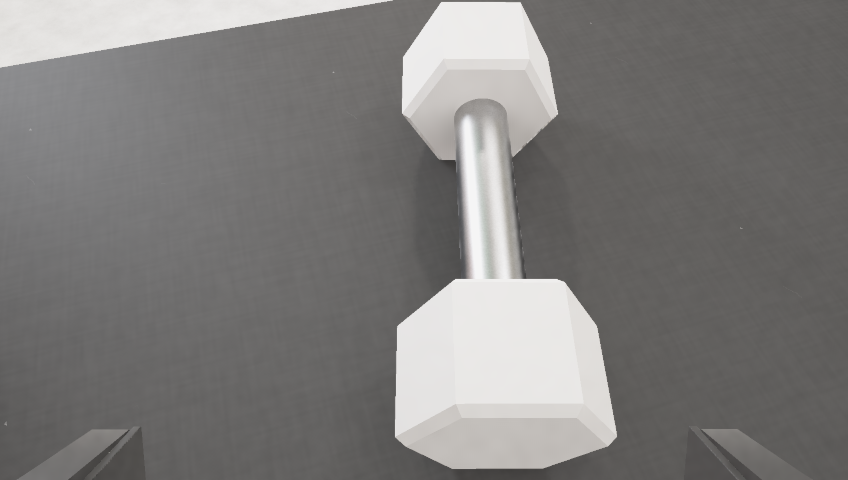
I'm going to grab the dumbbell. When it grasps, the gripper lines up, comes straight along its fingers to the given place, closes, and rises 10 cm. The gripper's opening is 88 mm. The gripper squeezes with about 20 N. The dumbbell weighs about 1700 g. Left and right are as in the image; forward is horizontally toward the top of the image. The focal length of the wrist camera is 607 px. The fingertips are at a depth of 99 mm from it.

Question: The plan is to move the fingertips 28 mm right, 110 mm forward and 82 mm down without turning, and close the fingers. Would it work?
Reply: No.

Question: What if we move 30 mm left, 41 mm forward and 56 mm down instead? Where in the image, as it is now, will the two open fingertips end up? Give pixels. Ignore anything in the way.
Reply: (149, 357) and (467, 357)

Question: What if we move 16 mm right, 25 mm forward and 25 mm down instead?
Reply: (288, 369) and (688, 369)

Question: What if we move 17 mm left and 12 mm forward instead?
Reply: (62, 383) and (569, 383)

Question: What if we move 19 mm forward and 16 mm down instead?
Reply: (198, 381) and (633, 381)

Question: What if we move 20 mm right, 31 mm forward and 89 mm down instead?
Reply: (339, 429) and (620, 429)

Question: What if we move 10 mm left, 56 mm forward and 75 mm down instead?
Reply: (247, 336) and (525, 337)
